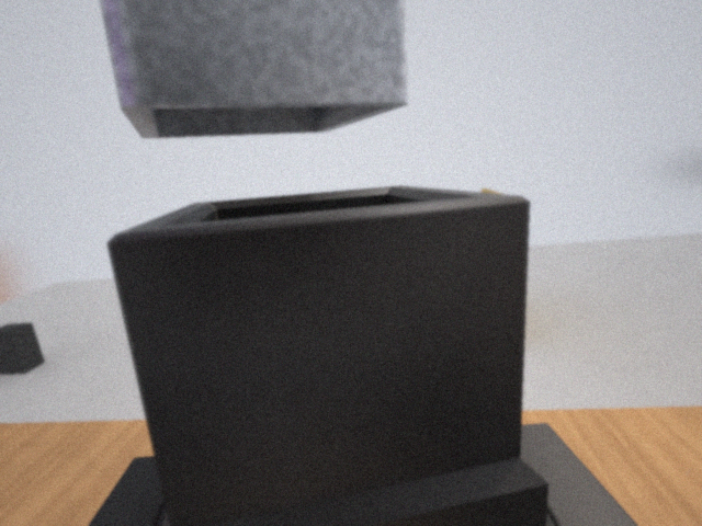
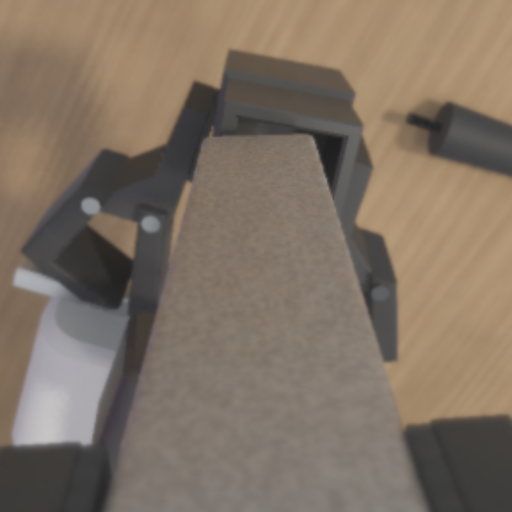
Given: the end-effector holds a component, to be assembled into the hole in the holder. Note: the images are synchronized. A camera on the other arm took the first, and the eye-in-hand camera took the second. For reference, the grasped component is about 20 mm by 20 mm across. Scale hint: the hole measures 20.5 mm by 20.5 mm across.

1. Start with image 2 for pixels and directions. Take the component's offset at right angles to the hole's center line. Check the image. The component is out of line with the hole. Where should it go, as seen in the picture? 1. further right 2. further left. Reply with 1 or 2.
1
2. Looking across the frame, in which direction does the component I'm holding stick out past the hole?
To the left.
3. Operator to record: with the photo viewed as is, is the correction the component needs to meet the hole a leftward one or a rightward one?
Rightward
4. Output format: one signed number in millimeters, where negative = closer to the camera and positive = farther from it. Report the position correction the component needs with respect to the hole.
1.2
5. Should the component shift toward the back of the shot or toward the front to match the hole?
Toward the back
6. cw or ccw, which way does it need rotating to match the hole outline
cw
